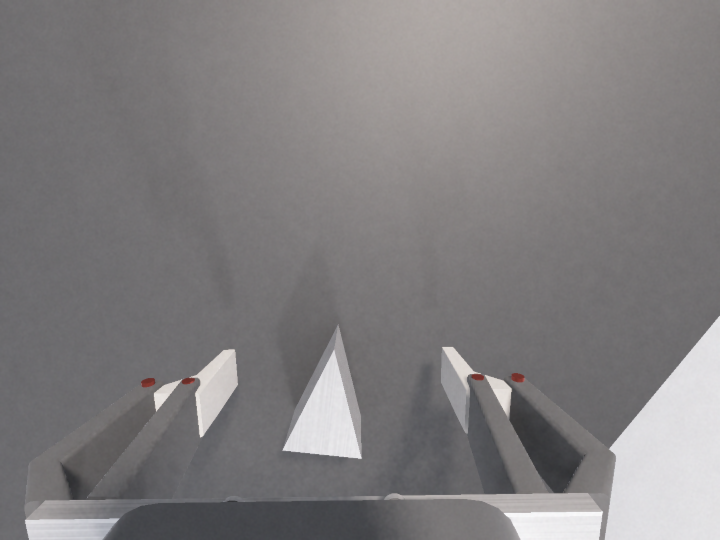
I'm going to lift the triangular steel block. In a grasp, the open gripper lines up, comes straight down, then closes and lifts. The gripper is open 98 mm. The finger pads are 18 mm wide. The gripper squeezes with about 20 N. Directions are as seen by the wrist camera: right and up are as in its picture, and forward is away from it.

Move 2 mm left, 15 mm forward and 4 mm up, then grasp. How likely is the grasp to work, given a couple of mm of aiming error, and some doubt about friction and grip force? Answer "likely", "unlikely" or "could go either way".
likely

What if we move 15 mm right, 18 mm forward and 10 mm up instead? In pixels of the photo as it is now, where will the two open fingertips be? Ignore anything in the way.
[277, 339] and [462, 336]

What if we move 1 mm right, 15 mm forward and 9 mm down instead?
[248, 376] and [437, 374]
